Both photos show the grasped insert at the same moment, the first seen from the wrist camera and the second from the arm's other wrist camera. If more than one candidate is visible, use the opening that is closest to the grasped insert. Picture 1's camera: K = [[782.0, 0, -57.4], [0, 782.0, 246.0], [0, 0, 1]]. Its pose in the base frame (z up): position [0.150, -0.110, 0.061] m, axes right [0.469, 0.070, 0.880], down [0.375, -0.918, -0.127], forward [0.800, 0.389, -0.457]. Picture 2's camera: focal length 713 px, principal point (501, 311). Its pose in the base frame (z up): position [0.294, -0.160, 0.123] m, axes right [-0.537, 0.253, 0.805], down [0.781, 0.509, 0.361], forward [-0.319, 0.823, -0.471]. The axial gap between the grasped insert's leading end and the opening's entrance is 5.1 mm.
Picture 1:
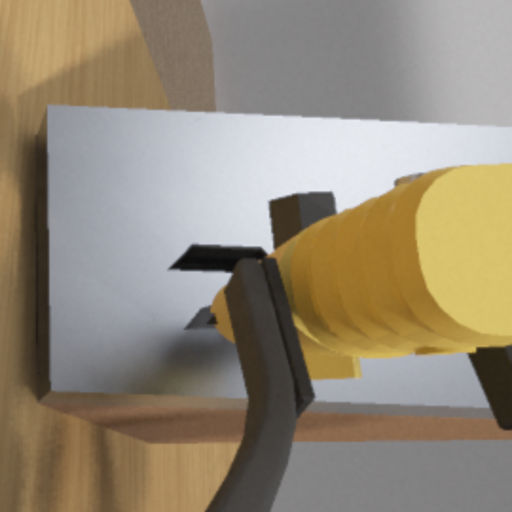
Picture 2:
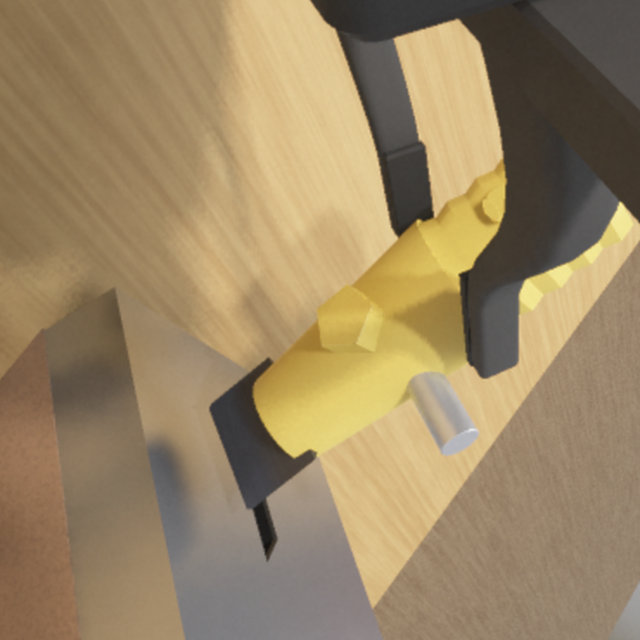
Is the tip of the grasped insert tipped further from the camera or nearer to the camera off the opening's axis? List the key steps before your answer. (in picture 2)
If it were straight, the grasped insert would be seen about 66° from end-on
It's seen about 60° from end-on
Its tail end leans 66 - 60 = 6° nearer to the camera, so its tip points further from the camera
Answer: further

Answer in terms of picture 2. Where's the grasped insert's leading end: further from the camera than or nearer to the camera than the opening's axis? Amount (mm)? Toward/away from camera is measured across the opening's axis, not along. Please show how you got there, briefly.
Picture 2: tip at (235, 458), opening at (258, 501)
Picture 1: tip at (235, 317), opening at (228, 259)
Let g be the gap along the axis, d the offset away from picture 2's camera, and s the offset downward in picture 2
s ≈ -8.4 mm
In picture 2 it looks 0.2 mm out along the axis: 0.91 g + 0.42 d + 0.01 s = 0.2
In picture 1 it looks 9.3 mm across the axis (down is positive): -0.99 d + 0.14 s = 9.3
Solving: g = 5.2 mm, d = -10.6 mm
Answer: nearer, 10.6 mm

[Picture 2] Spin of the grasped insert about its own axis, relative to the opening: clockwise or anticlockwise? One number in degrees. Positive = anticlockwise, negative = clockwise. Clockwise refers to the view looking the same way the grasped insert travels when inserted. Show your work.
Across its tip, its midline runs from (217, 413) to (253, 507)
Matched to the opening, that would run from (220, 414) to (250, 507)
So it's rolled about 4° anticlockwise
Answer: 4

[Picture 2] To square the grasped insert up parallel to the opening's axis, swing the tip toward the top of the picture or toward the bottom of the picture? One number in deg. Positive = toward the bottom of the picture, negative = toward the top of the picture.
-6
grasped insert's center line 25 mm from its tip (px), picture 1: (293, 303)
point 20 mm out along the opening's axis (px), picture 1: (271, 224)
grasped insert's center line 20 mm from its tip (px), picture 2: (325, 387)
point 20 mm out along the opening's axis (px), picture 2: (352, 444)
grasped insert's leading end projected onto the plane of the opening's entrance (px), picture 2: (209, 474)
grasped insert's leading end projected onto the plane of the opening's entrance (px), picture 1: (225, 323)
